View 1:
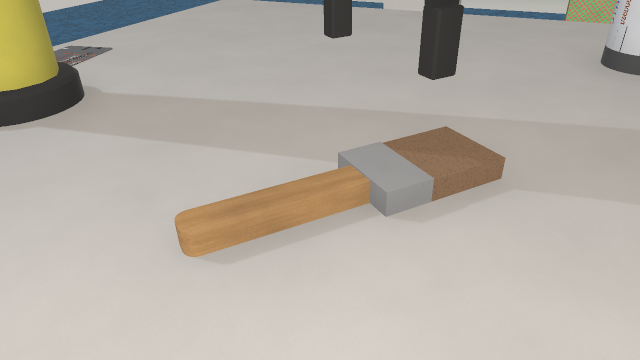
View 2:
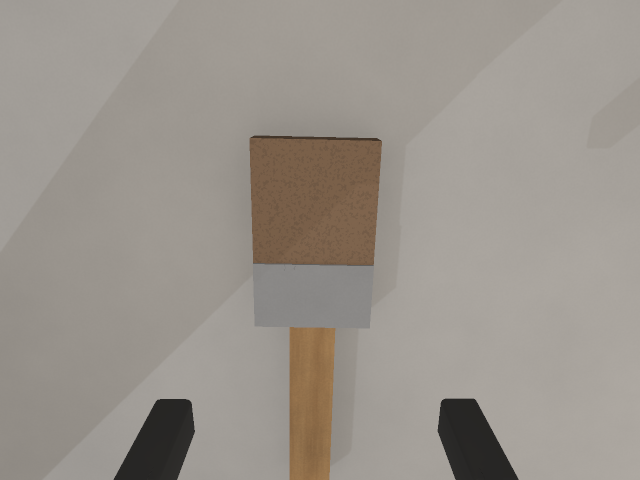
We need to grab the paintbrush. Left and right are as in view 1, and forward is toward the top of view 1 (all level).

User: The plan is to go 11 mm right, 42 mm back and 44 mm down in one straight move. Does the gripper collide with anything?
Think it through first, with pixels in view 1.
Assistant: Path of the gripper's tip: (380, 52) to (415, 193)
Height above the table: 69 mm to 25 mm
Nothing is in the way.
Answer: No
